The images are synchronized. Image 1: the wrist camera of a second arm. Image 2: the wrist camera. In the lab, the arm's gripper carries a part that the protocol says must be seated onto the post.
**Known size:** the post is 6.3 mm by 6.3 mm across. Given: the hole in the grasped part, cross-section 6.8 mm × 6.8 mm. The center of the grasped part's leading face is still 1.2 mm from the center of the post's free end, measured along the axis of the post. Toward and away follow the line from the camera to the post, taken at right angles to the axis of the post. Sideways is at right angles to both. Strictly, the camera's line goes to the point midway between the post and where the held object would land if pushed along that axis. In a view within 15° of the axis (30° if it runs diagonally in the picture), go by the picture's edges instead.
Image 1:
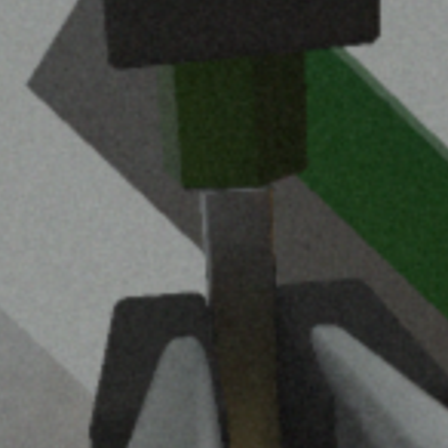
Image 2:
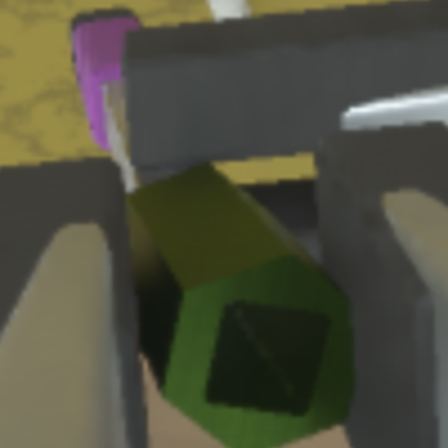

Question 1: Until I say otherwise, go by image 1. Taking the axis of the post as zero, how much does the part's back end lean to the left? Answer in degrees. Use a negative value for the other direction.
0
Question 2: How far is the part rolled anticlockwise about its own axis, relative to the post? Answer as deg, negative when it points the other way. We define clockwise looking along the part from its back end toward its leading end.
-17
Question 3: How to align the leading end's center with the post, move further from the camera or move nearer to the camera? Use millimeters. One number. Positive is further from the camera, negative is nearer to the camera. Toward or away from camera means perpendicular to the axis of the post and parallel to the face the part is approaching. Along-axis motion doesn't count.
0.0
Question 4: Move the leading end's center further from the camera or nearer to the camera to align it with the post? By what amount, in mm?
0.0 mm
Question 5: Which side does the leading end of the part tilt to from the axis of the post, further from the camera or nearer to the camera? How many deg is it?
Further, 4 deg
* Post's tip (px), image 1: (235, 184)
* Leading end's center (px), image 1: (234, 172)
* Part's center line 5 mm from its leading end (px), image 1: (231, 116)
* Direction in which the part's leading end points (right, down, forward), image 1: [0.10, 0.89, 0.44]
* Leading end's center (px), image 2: (189, 245)
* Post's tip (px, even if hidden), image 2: (188, 241)
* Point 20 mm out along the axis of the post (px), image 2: (223, 324)
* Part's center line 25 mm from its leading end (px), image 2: (263, 353)
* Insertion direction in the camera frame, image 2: [-0.02, -0.31, 0.95]
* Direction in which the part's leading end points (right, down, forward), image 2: [-0.09, -0.31, 0.95]
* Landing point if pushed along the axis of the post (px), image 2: (188, 241)
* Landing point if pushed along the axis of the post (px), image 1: (235, 184)
